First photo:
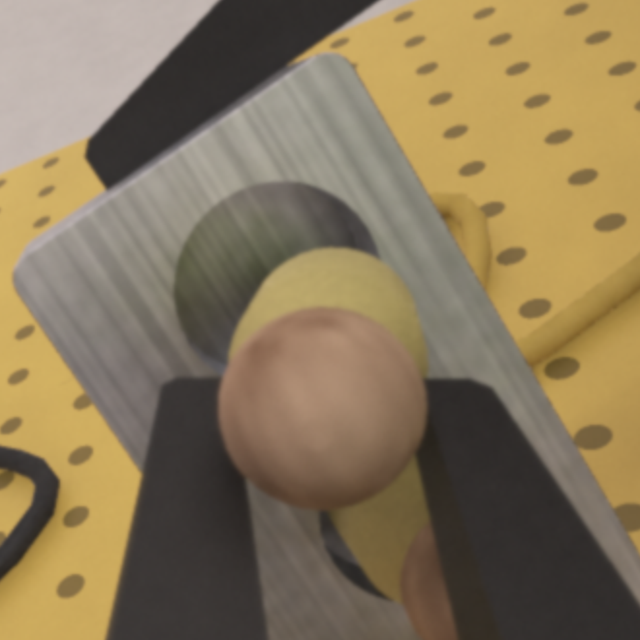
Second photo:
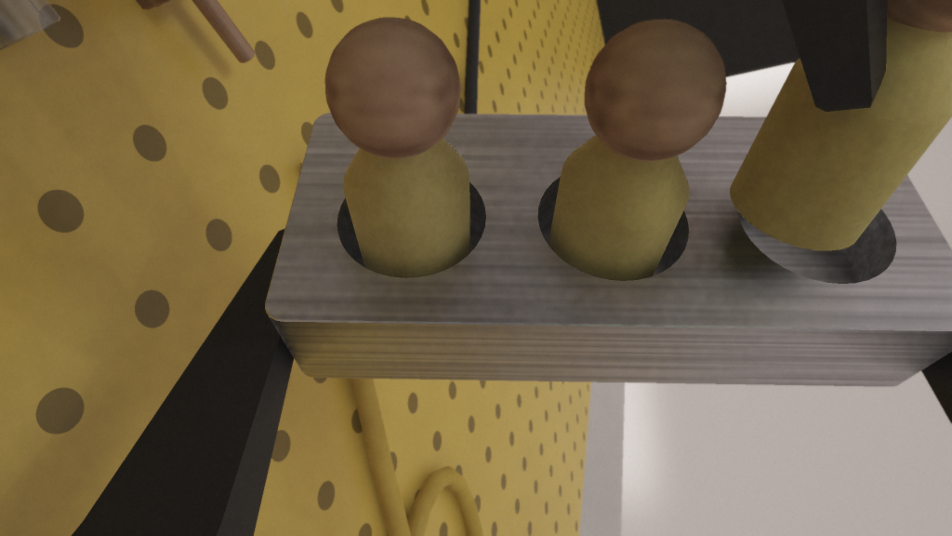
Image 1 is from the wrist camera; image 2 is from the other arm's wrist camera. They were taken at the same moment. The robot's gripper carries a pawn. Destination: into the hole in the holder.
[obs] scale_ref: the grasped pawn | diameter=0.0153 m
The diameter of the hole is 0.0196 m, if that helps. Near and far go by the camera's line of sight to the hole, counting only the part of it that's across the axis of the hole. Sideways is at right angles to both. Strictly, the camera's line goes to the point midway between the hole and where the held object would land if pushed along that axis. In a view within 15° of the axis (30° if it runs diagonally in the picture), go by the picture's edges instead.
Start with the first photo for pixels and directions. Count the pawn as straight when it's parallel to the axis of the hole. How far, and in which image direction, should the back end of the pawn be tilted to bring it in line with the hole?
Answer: 13° to the right
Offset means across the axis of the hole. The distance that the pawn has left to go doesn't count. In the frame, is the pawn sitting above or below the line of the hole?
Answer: Below
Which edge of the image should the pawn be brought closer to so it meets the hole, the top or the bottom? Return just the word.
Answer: top
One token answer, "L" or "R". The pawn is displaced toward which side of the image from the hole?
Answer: R
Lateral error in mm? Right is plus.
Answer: 4 mm
